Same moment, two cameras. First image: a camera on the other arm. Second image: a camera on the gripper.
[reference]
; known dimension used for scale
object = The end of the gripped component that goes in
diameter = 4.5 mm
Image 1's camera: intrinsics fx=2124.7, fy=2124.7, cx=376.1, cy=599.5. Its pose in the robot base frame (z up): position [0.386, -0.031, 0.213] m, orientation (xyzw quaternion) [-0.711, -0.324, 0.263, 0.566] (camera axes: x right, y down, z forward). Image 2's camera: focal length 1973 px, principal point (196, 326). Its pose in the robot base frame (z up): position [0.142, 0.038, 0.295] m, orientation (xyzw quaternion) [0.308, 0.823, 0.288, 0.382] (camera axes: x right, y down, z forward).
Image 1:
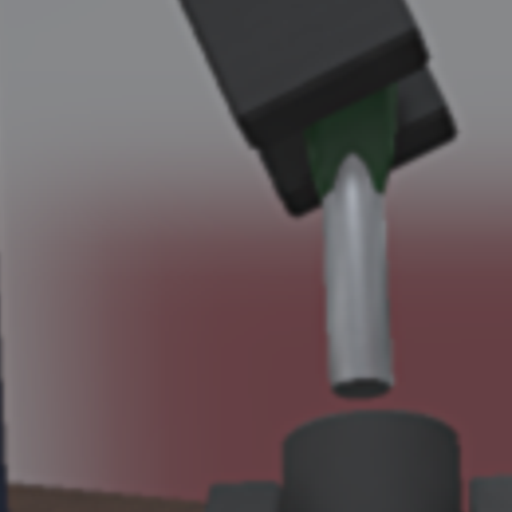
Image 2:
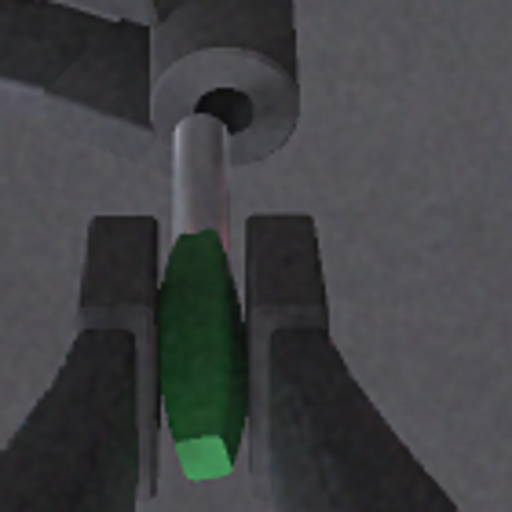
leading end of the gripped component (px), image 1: (361, 389)
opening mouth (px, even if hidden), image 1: (370, 438)
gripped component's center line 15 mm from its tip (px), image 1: (353, 198)
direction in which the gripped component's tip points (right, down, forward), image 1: [0.05, 0.96, -0.27]
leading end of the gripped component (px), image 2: (201, 134)
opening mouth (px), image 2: (224, 111)
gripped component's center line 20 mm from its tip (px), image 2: (202, 297)
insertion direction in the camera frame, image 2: [0.00, -0.69, 0.72]
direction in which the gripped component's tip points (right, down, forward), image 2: [0.00, -0.69, 0.72]
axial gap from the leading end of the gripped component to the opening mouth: 3.1 mm
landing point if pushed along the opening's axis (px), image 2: (200, 111)
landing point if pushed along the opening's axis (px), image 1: (363, 429)
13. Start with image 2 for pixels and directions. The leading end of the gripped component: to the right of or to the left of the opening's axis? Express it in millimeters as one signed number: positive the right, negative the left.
-2.0
